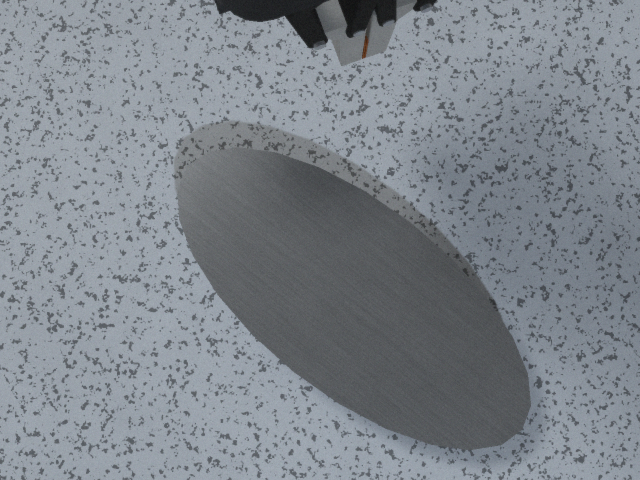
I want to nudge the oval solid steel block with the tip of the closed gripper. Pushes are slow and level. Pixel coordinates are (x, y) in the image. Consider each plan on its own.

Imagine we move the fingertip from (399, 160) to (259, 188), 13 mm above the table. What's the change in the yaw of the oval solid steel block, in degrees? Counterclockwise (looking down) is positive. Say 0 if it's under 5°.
18

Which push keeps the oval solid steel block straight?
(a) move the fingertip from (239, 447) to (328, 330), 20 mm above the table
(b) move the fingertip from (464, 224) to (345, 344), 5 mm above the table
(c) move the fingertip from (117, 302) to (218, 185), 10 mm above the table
(a)

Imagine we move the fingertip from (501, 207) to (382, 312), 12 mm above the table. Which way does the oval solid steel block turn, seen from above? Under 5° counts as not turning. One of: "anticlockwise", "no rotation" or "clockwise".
clockwise

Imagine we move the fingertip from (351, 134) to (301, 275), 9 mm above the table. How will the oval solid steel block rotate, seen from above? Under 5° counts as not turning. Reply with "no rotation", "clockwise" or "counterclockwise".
counterclockwise

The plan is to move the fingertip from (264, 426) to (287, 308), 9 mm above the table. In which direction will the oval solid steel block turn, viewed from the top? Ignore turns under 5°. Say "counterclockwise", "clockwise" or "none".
clockwise

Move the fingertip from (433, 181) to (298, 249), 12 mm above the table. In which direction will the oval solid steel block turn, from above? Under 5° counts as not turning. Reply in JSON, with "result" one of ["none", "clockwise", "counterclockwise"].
{"result": "counterclockwise"}
